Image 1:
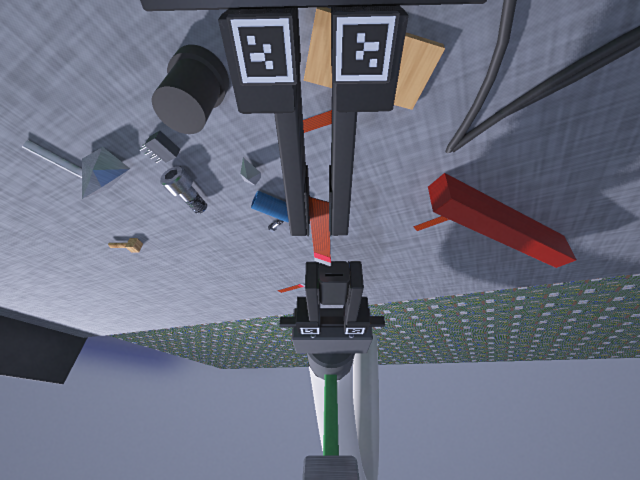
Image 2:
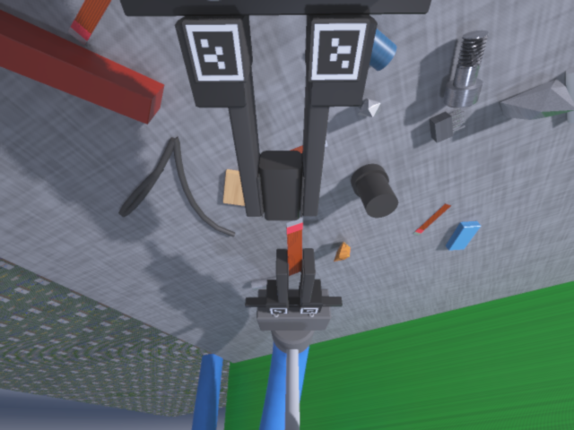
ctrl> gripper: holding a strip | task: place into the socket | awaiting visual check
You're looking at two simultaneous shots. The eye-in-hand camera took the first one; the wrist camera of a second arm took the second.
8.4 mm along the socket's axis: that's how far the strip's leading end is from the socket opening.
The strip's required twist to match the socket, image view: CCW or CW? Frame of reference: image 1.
CCW
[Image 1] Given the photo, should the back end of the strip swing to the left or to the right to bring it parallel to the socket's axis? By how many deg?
right, 1°
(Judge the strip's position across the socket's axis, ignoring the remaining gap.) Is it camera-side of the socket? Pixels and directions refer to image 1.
No.
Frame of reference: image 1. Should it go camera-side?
Yes.
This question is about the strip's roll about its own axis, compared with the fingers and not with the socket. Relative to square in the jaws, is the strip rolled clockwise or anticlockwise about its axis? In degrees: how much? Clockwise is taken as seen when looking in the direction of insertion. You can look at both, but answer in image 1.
clockwise, 23°
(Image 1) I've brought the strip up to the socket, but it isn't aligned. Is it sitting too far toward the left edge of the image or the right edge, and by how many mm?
The left edge, 7.2 mm
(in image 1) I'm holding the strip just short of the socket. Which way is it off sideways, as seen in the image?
Left.
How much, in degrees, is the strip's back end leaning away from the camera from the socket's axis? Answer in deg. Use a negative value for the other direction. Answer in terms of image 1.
-1
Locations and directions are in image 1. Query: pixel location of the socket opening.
[334, 274]
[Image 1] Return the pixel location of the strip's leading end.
[322, 262]
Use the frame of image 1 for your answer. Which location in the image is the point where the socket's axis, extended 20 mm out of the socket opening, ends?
[334, 257]
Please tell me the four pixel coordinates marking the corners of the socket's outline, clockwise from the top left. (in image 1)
[325, 273], [343, 273], [343, 275], [325, 275]
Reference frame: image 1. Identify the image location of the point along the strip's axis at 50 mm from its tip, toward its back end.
[318, 209]
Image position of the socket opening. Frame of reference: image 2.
[282, 214]
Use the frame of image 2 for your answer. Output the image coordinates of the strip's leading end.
[294, 219]
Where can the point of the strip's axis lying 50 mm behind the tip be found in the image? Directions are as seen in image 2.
[295, 268]
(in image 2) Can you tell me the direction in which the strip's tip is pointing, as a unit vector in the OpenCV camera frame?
[-0.03, -0.72, -0.69]
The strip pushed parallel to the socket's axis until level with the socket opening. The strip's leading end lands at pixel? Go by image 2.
[294, 209]
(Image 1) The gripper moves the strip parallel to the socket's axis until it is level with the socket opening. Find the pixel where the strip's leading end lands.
[322, 269]
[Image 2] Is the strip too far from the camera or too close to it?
Too far from the camera, by 3.7 mm.
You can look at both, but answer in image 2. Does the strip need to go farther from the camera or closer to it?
Closer to the camera, by 3.7 mm.
